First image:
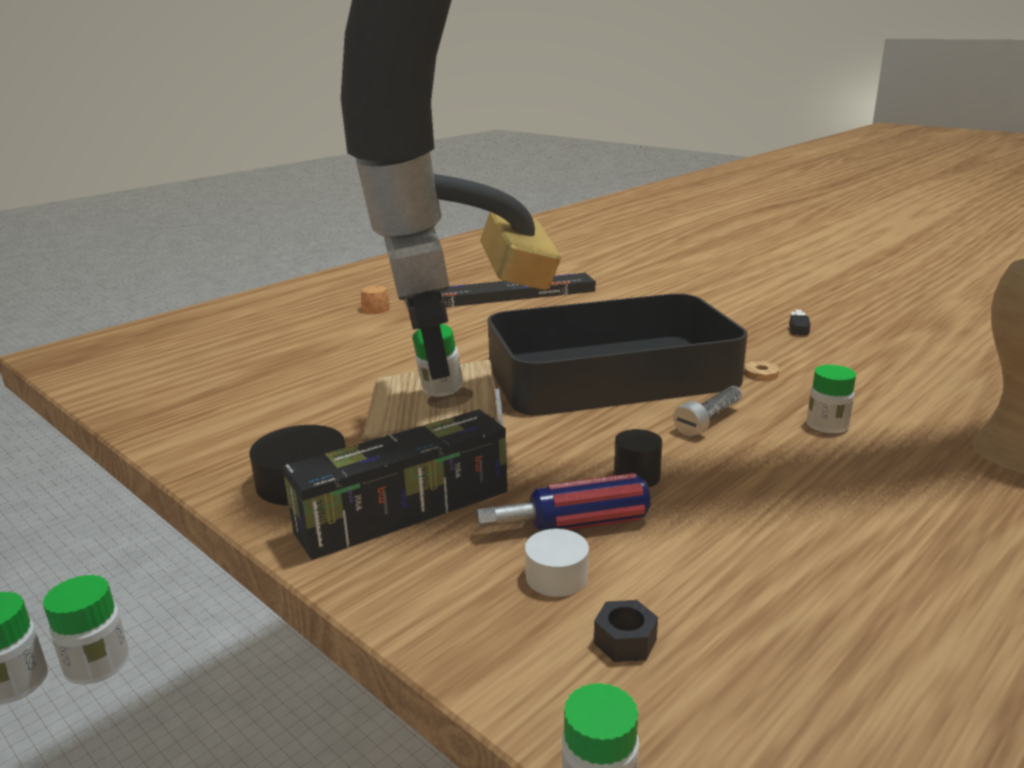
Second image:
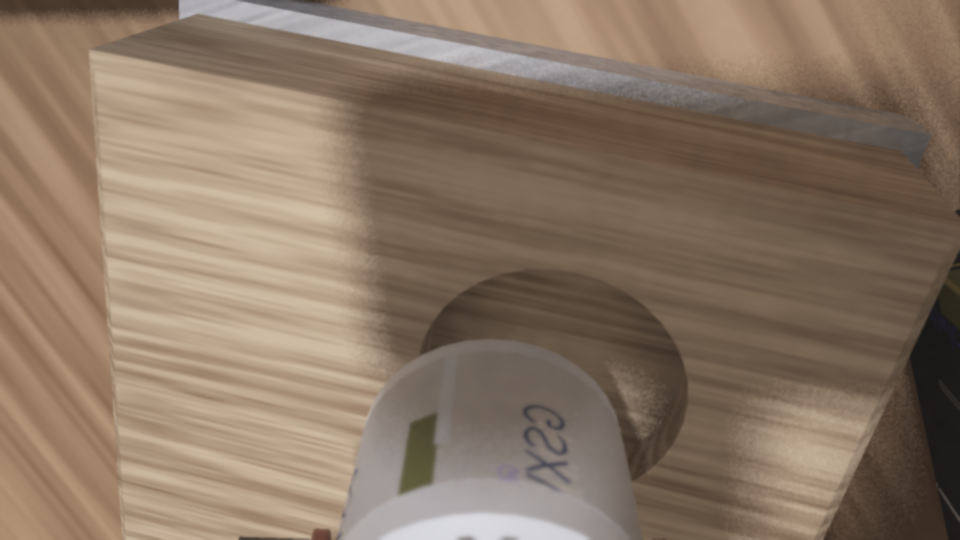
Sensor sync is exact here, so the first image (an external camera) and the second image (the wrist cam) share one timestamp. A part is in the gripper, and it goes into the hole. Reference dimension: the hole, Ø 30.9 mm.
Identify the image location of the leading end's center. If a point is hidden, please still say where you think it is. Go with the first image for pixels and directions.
(443, 386)
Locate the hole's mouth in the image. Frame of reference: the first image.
(450, 397)
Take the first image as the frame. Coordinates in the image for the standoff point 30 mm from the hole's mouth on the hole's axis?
(441, 356)
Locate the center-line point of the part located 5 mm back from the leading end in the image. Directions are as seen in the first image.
(442, 380)
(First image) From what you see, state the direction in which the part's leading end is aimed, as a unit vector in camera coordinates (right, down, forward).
[0.13, 0.82, 0.55]
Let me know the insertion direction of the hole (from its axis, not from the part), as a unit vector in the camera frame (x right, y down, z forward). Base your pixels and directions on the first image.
[0.16, 0.89, 0.42]
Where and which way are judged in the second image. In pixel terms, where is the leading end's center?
(492, 438)
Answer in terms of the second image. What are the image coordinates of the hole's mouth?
(548, 391)
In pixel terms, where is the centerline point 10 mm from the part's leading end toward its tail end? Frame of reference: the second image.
(490, 500)
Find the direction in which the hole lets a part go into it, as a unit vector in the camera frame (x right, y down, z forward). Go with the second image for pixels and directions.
[0.19, -0.43, 0.88]
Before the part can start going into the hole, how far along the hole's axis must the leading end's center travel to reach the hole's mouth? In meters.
0.0063 m
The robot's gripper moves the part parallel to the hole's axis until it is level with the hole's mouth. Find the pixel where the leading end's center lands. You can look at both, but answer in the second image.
(500, 405)
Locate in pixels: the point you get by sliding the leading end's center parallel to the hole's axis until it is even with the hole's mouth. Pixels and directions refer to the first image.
(445, 395)
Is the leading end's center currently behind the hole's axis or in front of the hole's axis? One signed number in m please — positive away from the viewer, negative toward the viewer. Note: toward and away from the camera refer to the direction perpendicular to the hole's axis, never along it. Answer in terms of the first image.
0.0053
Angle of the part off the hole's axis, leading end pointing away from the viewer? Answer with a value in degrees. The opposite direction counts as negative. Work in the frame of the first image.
9
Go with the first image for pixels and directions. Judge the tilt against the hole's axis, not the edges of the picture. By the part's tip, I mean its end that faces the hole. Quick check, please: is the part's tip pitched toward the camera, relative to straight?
No
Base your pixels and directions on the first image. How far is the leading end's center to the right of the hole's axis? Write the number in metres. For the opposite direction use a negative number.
-0.0029
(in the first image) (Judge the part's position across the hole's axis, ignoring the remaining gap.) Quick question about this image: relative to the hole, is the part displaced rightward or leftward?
It's displaced leftward.
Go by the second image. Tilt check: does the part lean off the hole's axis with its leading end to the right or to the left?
Left
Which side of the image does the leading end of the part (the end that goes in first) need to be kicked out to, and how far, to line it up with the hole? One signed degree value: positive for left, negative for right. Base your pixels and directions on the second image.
-9°
